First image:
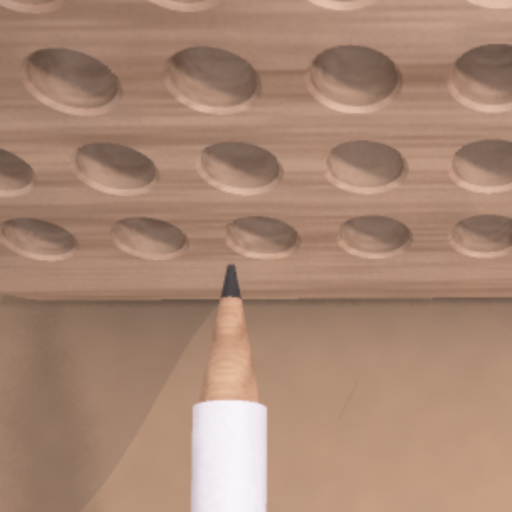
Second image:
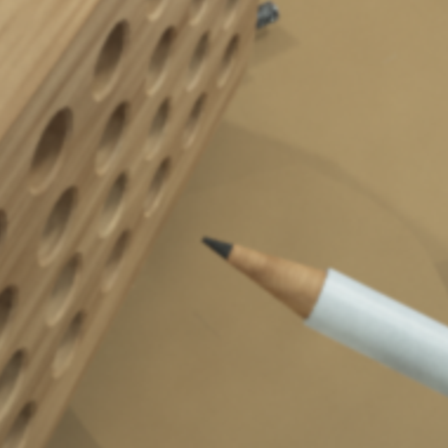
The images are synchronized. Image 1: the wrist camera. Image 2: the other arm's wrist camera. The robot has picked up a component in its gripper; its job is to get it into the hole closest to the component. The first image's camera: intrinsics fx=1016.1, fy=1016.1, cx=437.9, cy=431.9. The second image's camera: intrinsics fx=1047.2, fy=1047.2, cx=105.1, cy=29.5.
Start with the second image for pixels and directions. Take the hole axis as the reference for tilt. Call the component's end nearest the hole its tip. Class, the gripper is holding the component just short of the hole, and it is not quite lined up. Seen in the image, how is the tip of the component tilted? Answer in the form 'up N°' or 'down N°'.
up 5°

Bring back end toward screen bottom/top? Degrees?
Toward screen top, 5°

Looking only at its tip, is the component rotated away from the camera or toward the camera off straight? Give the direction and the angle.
Toward the camera, 11°
